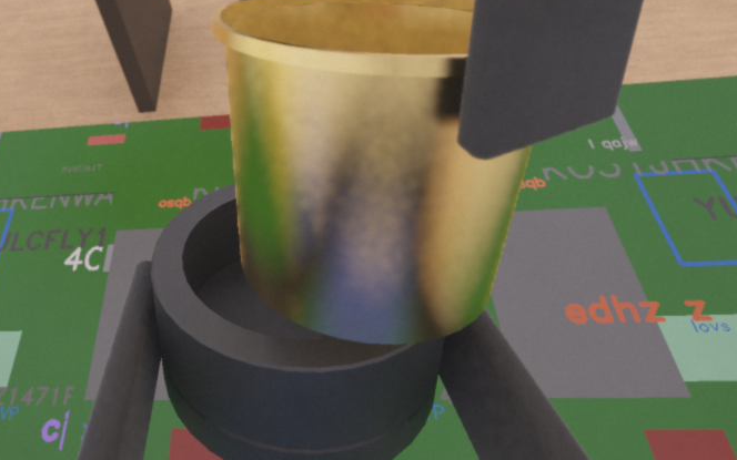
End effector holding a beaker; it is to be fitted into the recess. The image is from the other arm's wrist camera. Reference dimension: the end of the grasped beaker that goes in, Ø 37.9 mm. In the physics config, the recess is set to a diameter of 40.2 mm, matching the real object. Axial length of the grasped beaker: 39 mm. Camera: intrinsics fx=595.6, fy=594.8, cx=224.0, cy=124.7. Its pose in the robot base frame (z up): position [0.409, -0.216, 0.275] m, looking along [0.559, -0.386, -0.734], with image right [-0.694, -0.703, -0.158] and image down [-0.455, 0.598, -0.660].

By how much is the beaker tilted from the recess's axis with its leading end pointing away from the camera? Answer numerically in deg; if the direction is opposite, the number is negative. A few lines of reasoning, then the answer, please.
Leading end at (361, 260)
30 mm back along its center line: (377, 77)
If it were straight, that would be at (374, 84)
The difference has a component of 8.0 px farther from the camera
At about 2.76 px/mm, that's 8.0 / 2.76 = 2.9 mm
Its tail end leans asin(2.9 / 30) = 6° that way, so its leading end points closer to the camera
So: -6
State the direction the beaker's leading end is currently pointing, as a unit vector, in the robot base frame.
[-0.23, 0.41, -0.88]
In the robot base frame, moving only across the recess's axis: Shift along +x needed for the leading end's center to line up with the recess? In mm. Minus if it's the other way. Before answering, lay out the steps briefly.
Move right ≈ -10.4 mm, along [-0.80, -0.60, -0.05]
Move farther from the camera ≈ 6.3 mm, along [0.57, -0.73, -0.38]
x: -10.4 × -0.8 + 6.3 × 0.57 = 11.9 mm
So: 11.9
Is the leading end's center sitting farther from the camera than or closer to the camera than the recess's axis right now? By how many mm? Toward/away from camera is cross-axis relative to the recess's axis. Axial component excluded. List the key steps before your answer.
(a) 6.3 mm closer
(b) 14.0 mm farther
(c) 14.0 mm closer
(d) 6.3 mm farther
Leading end at (361, 260), recess at (297, 250)
Gap along the axis ≈ 4.2 mm
Pushed straight in, it lands at (359, 280)
Its miss has a component of 24.5 px closer to the camera
Scale that way ≈ 3.89 px/mm
Offset = 24.5 / 3.89 = 6.3 mm
So: a
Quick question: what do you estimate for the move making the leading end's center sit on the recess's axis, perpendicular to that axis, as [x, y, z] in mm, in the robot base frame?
[11.9, 1.6, -1.9]
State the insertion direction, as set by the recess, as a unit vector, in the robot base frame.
[-0.19, 0.33, -0.92]
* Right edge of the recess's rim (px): (418, 260)
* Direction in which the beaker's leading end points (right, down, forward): [0.01, 0.93, 0.36]
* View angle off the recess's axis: 52°
